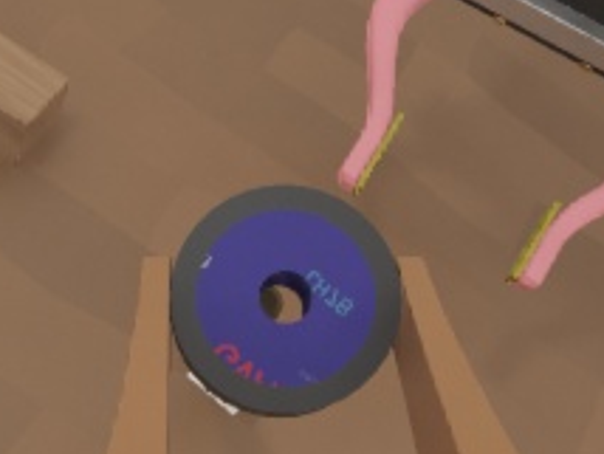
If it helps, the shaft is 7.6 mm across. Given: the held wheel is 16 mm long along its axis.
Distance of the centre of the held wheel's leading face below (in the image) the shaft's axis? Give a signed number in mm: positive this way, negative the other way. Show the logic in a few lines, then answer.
Leading end at [277, 310], shaft at [264, 301]
Gap along the axis ≈ 0.3 mm
Pushed straight on, it lands at [277, 310]
Its miss has a component of 8.5 px down in the image
Scale that way ≈ 5.12 px/mm
Offset = 8.5 / 5.12 = 1.7 mm
So: 1.7
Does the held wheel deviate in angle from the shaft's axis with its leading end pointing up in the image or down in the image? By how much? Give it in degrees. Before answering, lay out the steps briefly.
Leading end at [277, 310]
10 mm back along its center line: [282, 301]
If it were straight, that would be at [282, 302]
The difference has a component of 0.3 px up in the image
At about 5.39 px/mm, that's 0.3 / 5.39 = 0.1 mm
Its back end leans asin(0.1 / 10) = 1° that way, so its leading end points down in the image
So: 1 deg down
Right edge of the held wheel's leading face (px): [385, 310]
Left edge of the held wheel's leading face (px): [170, 310]
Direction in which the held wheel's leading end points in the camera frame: [0.00, 0.17, 0.98]
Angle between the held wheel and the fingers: 47 deg
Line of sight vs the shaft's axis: 10 deg
